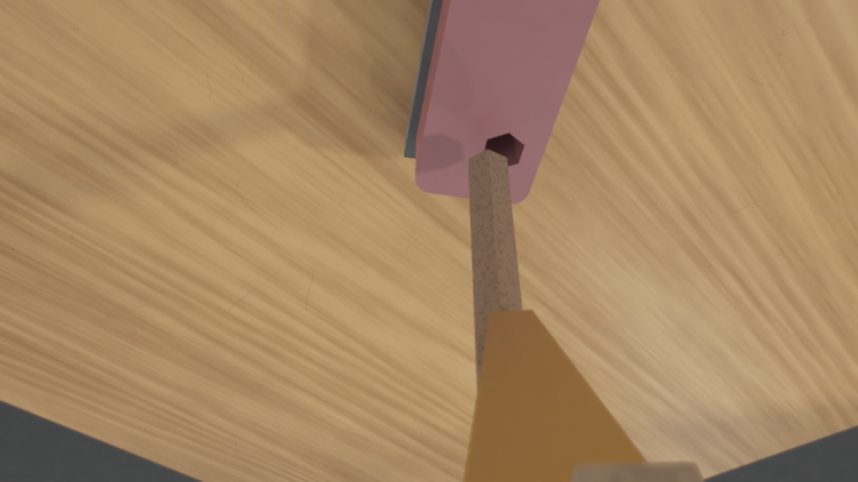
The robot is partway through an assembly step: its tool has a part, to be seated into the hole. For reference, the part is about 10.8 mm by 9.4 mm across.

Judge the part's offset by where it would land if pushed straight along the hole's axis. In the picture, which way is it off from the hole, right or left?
left
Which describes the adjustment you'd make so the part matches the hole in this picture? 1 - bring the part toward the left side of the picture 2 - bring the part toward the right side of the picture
2
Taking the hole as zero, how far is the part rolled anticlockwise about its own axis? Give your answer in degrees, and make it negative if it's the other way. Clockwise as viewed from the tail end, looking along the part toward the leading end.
11
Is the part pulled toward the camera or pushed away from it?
pulled
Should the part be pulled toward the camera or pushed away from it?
pushed
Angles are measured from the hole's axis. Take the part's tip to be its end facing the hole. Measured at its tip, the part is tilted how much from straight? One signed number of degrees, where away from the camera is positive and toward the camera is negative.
-8°
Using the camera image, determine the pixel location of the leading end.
(487, 165)
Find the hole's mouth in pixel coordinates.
(503, 151)
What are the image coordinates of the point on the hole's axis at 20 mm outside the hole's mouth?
(511, 197)
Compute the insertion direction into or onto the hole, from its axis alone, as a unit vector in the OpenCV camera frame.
[0.00, -0.66, 0.75]
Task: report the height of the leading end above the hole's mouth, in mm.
9 mm
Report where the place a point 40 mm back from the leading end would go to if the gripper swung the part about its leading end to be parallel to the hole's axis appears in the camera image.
(502, 277)
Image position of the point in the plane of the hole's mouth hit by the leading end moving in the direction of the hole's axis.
(484, 146)
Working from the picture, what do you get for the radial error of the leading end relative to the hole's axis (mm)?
5 mm
